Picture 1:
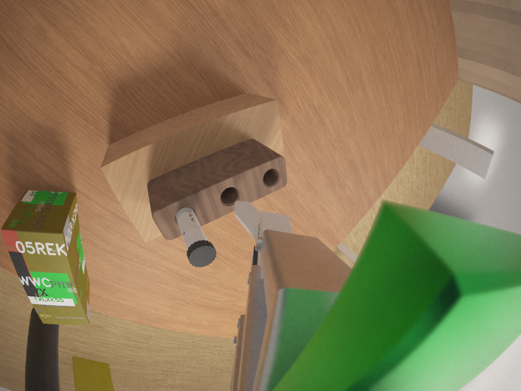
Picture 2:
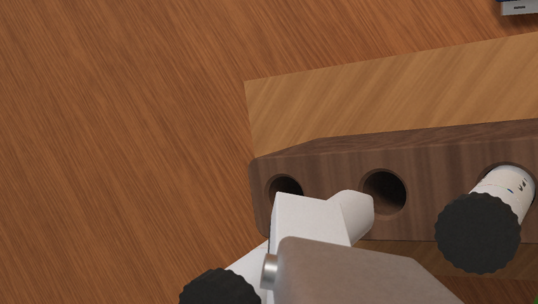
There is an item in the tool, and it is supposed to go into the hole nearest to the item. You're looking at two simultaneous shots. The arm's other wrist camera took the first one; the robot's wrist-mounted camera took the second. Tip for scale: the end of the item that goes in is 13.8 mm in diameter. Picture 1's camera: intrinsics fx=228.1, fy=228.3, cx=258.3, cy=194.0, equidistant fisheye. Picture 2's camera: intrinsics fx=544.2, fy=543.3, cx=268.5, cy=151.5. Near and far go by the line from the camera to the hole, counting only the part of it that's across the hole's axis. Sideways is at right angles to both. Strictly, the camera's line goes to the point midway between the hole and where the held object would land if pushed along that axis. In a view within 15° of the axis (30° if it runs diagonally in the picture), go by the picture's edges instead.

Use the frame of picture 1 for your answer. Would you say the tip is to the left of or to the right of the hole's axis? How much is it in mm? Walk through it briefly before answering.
Tip at (236, 202), hole at (230, 196)
Gap along the axis ≈ 9.5 mm
Pushed straight in, it lands at (231, 196)
Its miss has a component of 1.2 px right
Scale that way ≈ 1.34 px/mm
Offset = 1.2 / 1.34 = 0.9 mm
Final answer: Right, 0.9 mm
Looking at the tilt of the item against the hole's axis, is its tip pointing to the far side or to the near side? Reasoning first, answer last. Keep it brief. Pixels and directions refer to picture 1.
If it were straight, the item would be seen about 40° from end-on
It's seen about 37° from end-on
Its back end leans 40 - 37 = 3° to the near side, so its tip points to the far side
Final answer: Far side
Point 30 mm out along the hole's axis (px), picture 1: (248, 218)
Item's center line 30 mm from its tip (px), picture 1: (256, 224)
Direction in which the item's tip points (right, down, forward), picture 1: [-0.48, -0.42, 0.77]
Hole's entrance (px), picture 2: (382, 194)
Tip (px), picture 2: (367, 200)
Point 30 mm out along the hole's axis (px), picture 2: (343, 220)
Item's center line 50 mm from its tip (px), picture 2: (284, 265)
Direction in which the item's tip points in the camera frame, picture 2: [0.53, -0.23, 0.82]
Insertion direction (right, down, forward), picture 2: [0.53, -0.17, 0.83]
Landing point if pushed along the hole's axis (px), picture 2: (379, 192)
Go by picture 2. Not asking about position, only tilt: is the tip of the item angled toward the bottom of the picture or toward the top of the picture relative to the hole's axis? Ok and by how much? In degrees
Up, 4°
